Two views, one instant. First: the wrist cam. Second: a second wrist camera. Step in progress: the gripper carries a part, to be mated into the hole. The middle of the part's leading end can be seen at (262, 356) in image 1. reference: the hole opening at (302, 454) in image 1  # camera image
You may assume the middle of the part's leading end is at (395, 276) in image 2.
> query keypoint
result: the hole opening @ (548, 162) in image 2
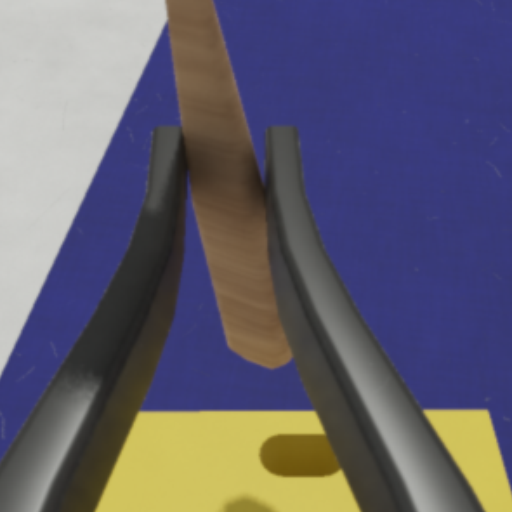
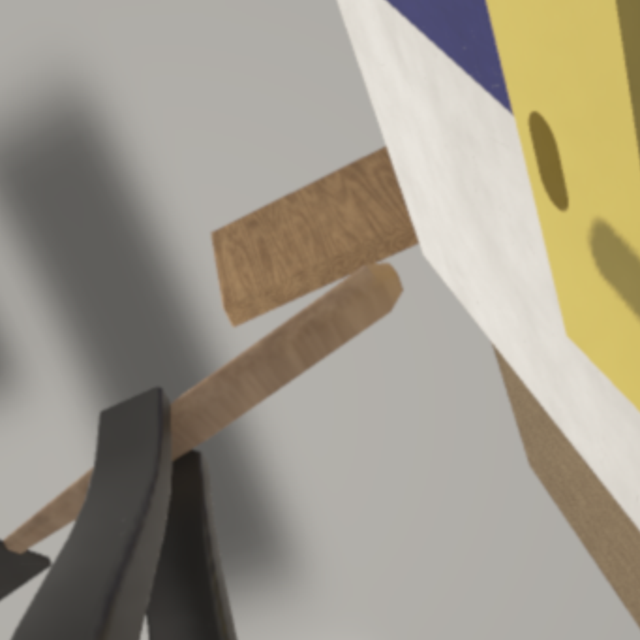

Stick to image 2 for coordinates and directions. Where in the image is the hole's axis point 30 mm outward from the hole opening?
(380, 240)
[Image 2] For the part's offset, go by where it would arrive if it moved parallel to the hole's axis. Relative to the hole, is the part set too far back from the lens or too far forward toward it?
Too far back from the lens, 6 mm.
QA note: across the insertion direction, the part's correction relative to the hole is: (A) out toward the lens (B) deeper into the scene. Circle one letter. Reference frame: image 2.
A
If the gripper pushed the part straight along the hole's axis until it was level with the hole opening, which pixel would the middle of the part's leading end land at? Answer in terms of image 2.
(554, 205)
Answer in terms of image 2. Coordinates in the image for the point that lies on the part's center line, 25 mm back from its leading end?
(286, 353)
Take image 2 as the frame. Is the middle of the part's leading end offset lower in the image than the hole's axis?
Yes
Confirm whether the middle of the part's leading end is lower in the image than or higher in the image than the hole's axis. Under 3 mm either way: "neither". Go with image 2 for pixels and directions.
Lower
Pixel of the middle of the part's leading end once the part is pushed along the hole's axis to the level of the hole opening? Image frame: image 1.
(259, 448)
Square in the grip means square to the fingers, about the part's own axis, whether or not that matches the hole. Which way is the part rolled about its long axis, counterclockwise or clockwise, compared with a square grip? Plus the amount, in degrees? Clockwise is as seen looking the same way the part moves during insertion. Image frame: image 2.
27 deg clockwise
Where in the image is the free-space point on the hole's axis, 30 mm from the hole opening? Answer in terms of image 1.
(308, 360)
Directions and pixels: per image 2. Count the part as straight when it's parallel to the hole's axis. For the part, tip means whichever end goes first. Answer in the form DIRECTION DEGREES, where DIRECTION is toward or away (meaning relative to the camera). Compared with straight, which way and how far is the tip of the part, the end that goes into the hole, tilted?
away 5
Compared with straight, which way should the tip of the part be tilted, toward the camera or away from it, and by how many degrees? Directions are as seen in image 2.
Toward the camera, 5°
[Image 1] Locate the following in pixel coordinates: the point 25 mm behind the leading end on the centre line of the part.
(247, 283)
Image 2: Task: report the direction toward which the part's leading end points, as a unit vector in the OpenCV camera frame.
[0.80, -0.57, -0.18]
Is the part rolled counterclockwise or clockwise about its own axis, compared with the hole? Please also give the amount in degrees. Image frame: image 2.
28 deg clockwise
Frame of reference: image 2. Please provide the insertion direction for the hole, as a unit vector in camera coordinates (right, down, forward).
[0.89, -0.39, -0.26]
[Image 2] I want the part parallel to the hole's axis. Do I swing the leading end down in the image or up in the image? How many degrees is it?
12 deg down
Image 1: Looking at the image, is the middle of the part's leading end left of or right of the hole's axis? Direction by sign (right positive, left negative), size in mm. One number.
-9
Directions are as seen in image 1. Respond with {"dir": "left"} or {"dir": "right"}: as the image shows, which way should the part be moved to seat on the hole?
{"dir": "right"}
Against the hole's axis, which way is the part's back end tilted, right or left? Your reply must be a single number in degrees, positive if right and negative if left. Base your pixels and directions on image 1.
-7
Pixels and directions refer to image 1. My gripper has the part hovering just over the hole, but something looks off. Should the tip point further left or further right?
Further left.
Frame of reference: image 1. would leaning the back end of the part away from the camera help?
yes
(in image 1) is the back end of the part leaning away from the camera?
no
